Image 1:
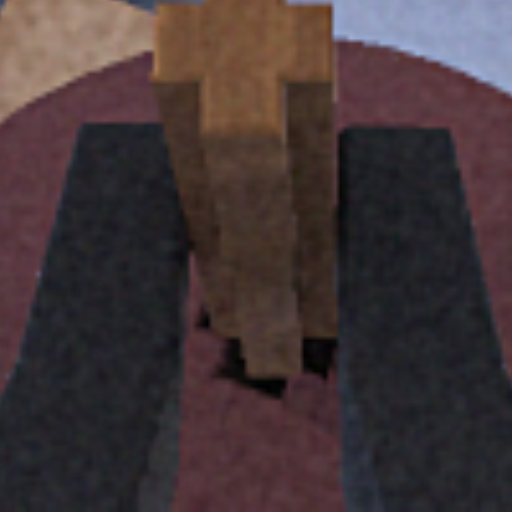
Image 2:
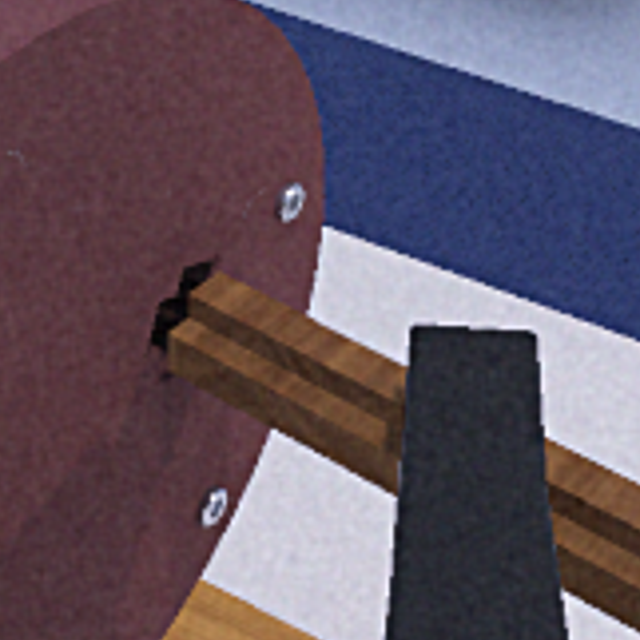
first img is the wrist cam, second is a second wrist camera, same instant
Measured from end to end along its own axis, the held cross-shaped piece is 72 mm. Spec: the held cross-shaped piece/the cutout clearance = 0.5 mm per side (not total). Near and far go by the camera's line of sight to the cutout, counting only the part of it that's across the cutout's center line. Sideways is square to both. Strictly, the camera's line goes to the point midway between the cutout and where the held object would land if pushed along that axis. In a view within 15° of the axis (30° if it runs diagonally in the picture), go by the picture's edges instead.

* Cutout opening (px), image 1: (274, 317)
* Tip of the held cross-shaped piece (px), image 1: (276, 308)
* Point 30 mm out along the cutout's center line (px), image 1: (278, 203)
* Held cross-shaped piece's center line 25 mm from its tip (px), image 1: (267, 237)
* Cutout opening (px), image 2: (188, 318)
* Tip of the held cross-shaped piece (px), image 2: (201, 323)
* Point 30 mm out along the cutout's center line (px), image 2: (435, 440)
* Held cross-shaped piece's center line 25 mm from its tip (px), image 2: (396, 427)
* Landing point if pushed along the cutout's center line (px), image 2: (190, 318)
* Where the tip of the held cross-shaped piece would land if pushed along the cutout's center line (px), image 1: (276, 313)

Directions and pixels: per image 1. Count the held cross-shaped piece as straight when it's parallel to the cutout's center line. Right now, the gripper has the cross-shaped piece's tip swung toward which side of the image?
Right

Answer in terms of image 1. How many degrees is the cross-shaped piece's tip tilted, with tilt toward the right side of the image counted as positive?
2.0°

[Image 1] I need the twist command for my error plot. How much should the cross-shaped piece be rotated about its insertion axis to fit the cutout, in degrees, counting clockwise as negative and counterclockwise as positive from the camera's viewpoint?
-20.2°

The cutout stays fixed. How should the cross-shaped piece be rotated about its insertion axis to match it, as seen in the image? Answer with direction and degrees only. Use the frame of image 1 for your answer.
clockwise 20.2 degrees

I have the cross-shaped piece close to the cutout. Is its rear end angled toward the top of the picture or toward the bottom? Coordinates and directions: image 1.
Bottom

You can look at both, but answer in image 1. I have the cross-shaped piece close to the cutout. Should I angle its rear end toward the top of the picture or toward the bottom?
Top

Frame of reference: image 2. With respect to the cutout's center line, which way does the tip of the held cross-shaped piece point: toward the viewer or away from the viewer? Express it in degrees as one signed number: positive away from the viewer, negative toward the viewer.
4.1
